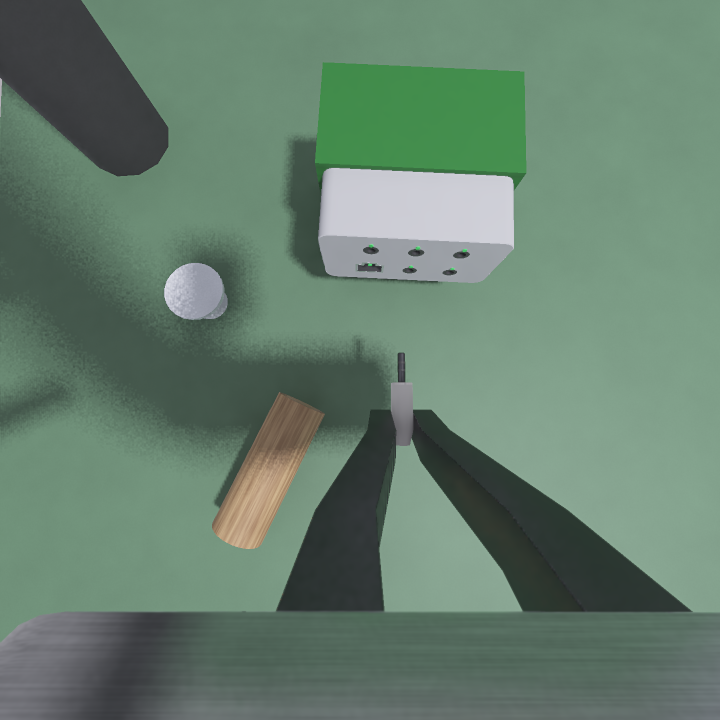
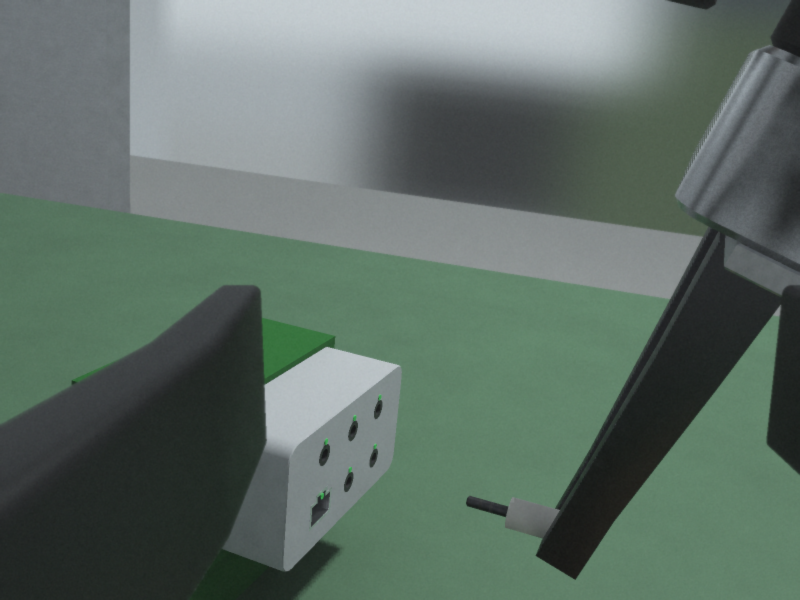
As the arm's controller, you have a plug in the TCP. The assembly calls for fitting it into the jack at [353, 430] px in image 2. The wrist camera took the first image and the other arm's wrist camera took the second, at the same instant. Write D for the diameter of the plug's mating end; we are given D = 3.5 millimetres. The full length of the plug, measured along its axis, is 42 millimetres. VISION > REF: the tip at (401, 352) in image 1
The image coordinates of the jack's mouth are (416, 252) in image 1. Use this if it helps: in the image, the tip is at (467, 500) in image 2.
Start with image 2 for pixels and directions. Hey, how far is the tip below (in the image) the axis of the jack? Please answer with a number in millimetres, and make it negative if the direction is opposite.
11.1

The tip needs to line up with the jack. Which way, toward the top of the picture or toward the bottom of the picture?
Up

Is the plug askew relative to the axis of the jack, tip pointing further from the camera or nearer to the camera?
Nearer

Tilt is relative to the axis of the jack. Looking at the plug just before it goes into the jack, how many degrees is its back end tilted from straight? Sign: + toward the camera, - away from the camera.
-3°
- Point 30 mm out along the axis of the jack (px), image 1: (414, 317)
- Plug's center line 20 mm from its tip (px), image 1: (401, 396)
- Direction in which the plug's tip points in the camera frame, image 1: [0.00, -0.99, 0.14]
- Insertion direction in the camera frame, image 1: [0.05, -0.99, 0.14]
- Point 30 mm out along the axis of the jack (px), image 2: (434, 454)
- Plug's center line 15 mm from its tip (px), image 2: (512, 513)
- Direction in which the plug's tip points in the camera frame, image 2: [-0.93, -0.20, 0.31]
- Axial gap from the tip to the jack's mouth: 44.1 mm
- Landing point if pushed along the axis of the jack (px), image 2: (345, 463)
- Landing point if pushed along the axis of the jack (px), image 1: (404, 262)

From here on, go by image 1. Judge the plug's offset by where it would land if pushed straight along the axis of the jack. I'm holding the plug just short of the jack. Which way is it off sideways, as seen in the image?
Left.

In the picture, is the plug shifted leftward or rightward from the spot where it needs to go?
It's shifted leftward.
